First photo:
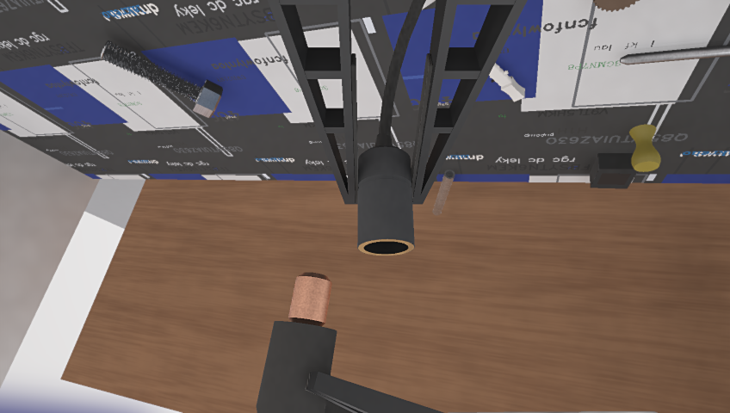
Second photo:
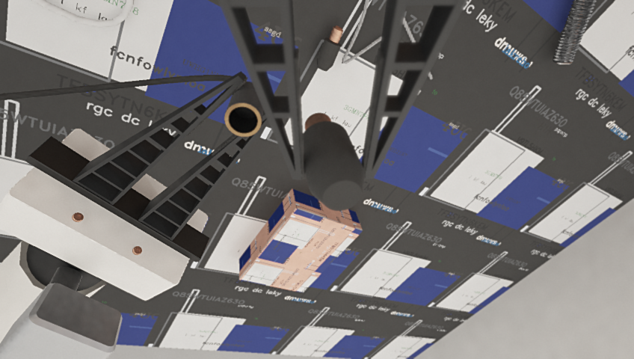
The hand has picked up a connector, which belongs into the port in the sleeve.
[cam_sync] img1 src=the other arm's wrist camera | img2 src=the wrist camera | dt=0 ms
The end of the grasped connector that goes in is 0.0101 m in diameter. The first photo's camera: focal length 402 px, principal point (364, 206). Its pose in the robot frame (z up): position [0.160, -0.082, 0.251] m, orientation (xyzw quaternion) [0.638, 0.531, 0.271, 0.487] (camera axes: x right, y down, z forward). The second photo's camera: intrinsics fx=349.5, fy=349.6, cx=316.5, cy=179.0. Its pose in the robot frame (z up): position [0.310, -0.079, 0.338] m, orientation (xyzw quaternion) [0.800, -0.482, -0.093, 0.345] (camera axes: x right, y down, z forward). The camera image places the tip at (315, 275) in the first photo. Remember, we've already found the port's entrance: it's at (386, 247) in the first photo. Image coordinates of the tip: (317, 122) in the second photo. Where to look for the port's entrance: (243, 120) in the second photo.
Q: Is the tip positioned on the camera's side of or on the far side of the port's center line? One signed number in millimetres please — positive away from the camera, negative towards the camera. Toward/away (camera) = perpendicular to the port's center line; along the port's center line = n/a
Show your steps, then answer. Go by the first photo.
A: The first photo: tip at (315, 275), port at (386, 247)
The second photo: tip at (317, 122), port at (243, 120)
Let g be the gap along the axis, d the offset away from the first photo's camera, and s the offset to the right in the first photo
s ≈ -18.2 mm
In the first photo it looks 7.4 mm out along the axis: 0.96 g + 0.29 d + 0.03 s = 7.4
In the second photo it looks -6.8 mm out along the axis: 0.42 g - 0.78 d - 0.46 s = -6.8
Solving: g = 2.1 mm, d = 20.6 mm
Final answer: 20.6
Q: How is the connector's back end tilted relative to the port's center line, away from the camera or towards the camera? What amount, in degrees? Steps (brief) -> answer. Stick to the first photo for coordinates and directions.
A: If it were straight, the connector would be seen about 77° from end-on
It's seen about 79° from end-on
Its back end leans 79 - 77 = 2° away from the camera, so its tip points towards the camera
Final answer: Away, 2°
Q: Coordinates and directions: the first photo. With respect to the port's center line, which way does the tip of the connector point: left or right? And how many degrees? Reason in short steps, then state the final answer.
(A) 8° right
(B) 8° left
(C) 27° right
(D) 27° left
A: Tip at (315, 275)
30 mm back along its center line: (293, 391)
If it were straight, that would be at (309, 392)
The difference has a component of 15.9 px left
At about 3.96 px/mm, that's 15.9 / 3.96 = 4.0 mm
Its back end leans asin(4.0 / 30) = 8° that way, so its tip points right
Final answer: A
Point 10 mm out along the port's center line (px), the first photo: (386, 289)
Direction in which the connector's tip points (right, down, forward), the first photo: [0.13, -0.92, 0.37]
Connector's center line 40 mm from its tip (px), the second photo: (341, 192)
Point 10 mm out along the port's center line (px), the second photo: (239, 132)
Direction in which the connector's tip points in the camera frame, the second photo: [-0.17, -0.62, 0.77]
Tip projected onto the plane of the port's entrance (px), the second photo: (317, 120)
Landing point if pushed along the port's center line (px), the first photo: (315, 268)
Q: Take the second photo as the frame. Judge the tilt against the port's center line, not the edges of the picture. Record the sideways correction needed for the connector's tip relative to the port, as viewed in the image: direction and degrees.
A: Right, 6°
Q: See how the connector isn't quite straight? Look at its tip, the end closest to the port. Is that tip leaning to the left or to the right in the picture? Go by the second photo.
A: Left
